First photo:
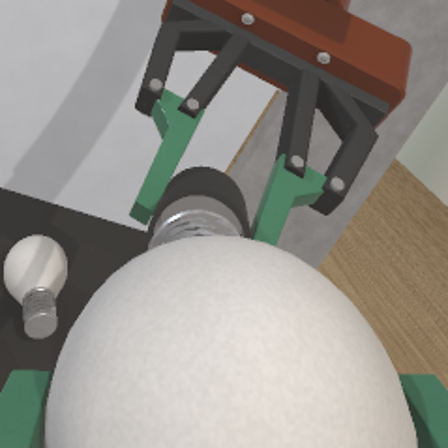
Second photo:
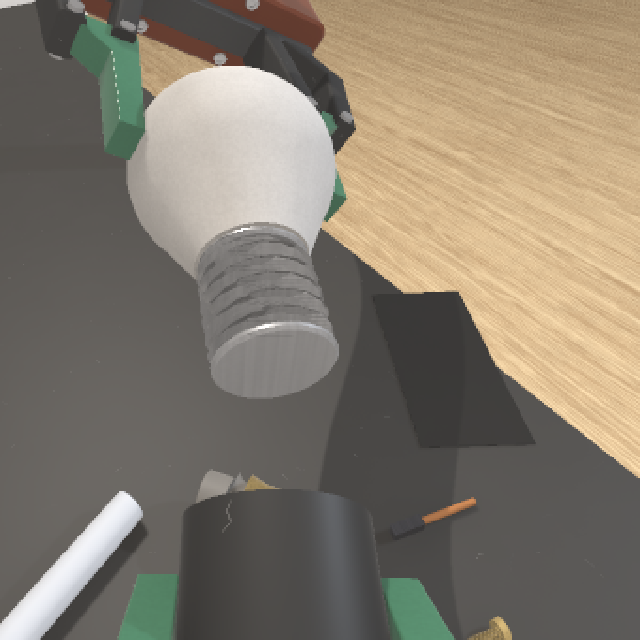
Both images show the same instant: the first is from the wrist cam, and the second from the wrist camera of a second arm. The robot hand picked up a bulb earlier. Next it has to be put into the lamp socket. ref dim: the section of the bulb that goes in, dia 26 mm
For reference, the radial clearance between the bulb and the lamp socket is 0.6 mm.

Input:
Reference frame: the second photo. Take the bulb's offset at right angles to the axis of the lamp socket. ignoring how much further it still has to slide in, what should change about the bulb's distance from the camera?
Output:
make it farther
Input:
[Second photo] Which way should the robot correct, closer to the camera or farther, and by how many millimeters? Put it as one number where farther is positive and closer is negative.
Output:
+3.6 mm
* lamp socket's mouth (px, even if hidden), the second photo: [275, 521]
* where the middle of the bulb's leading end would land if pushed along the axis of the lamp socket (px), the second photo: [285, 514]
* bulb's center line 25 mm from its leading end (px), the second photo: [252, 266]
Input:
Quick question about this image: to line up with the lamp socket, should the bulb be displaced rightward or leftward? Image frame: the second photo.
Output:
It should be displaced leftward.
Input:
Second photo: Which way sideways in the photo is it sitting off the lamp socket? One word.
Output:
right
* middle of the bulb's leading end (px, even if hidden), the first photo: [197, 257]
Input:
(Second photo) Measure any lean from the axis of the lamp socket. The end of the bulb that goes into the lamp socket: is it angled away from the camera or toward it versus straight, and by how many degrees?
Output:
Toward the camera, 2.2°
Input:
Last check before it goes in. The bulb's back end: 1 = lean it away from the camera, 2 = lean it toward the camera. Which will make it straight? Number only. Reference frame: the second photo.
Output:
2
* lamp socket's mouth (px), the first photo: [198, 243]
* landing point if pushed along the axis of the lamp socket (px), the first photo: [200, 229]
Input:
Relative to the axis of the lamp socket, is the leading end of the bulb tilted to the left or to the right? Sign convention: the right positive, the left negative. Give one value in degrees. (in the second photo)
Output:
8.5
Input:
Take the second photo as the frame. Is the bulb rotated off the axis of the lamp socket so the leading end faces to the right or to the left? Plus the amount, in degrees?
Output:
8.5° right
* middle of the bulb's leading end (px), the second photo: [275, 366]
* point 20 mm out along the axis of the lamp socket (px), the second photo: [269, 404]
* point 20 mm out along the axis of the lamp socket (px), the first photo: [196, 266]
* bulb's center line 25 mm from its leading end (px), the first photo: [205, 310]
